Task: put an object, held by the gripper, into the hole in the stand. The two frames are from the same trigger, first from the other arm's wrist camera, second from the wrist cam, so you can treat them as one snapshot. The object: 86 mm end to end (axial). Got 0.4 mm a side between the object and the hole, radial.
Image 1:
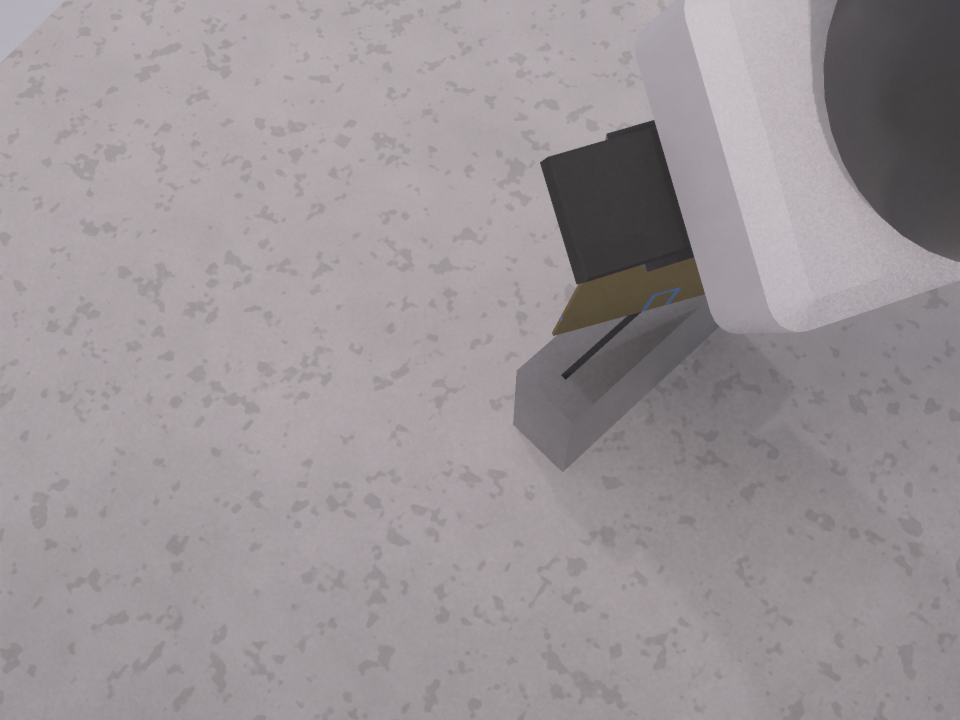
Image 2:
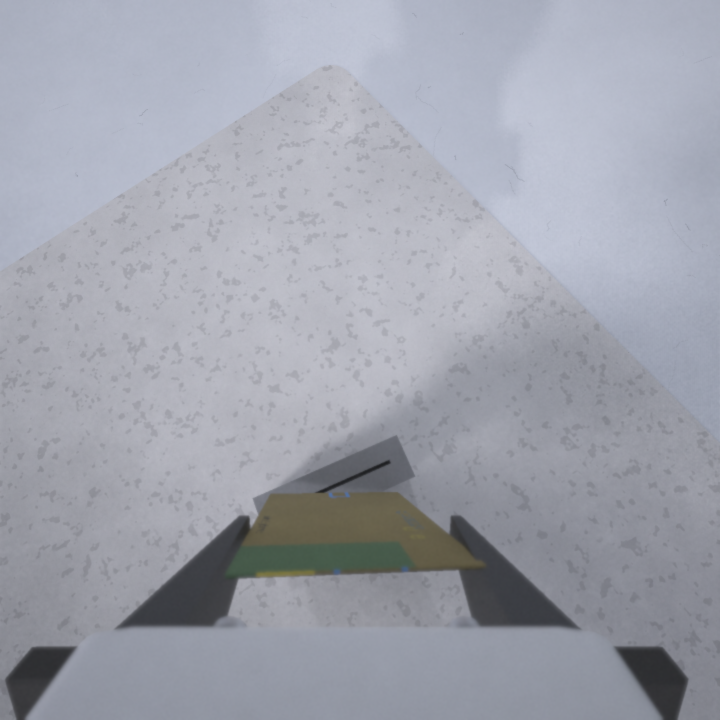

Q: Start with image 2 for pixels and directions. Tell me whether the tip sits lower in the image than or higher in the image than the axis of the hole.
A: Lower
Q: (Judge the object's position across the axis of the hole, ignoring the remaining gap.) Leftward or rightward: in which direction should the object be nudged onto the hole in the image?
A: Leftward
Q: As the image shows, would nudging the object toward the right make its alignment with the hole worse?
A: Yes
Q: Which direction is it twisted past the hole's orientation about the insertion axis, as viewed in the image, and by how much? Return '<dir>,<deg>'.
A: clockwise,23
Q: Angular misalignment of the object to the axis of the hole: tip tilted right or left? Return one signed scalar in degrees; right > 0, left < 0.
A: -8
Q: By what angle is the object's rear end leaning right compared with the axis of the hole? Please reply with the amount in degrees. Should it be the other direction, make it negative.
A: 8
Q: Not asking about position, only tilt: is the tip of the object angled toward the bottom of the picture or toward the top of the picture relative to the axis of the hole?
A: Up
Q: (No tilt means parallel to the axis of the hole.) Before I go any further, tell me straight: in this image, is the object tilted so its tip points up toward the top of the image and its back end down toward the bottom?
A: Yes
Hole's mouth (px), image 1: [638, 310]
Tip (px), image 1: [649, 308]
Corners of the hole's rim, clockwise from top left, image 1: [562, 373], [704, 246], [709, 250], [567, 378]
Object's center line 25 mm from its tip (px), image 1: [682, 261]
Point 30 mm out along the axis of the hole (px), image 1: [655, 249]
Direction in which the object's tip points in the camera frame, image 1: [-0.16, 0.39, 0.91]
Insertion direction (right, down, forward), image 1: [0.00, 0.43, 0.90]
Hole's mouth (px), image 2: [333, 486]
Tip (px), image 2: [335, 493]
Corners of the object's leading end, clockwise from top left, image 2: [273, 493], [394, 491], [394, 493], [273, 495]
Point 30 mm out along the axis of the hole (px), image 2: [325, 492]
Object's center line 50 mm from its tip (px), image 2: [345, 525]
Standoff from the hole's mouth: 5 mm
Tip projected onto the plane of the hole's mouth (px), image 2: [335, 492]
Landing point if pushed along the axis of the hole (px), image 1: [646, 317]
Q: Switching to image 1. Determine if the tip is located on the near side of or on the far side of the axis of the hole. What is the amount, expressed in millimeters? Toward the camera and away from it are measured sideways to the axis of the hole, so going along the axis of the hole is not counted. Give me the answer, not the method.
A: Near side, 1 mm
